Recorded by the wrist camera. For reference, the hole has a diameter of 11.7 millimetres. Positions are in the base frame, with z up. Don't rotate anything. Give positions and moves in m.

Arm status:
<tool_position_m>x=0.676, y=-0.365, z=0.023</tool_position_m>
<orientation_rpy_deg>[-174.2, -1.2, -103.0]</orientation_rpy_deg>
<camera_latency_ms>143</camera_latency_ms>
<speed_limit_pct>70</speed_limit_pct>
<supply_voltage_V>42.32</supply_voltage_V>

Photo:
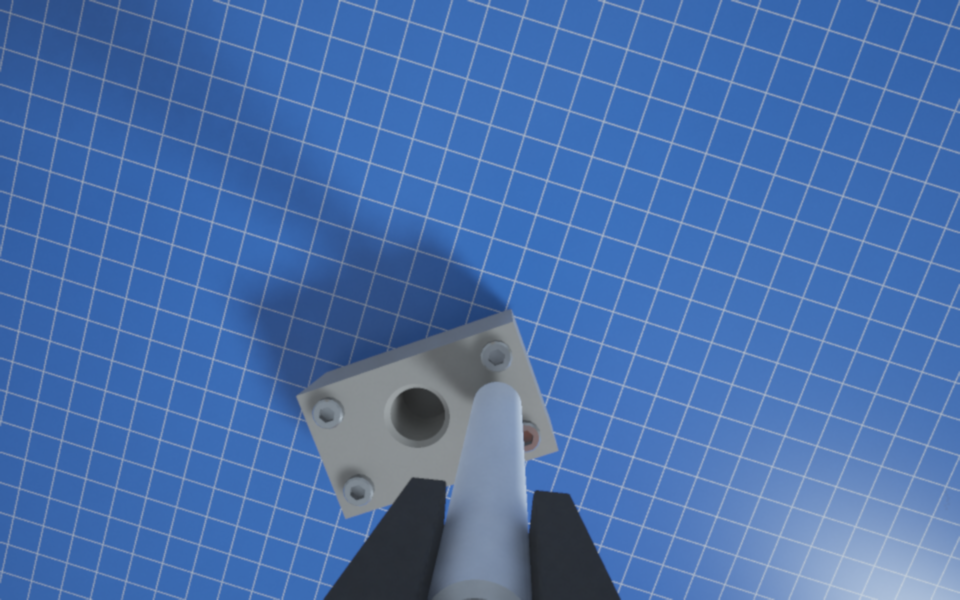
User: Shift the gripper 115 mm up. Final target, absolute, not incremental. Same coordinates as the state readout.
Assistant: x=0.676, y=-0.365, z=0.138
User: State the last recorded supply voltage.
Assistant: 42.32 V
